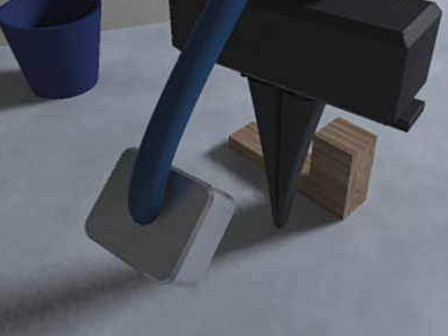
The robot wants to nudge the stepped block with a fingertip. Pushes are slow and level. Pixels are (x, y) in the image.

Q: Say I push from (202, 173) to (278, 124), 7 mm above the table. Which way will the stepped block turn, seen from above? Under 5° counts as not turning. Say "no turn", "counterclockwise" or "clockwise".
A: clockwise
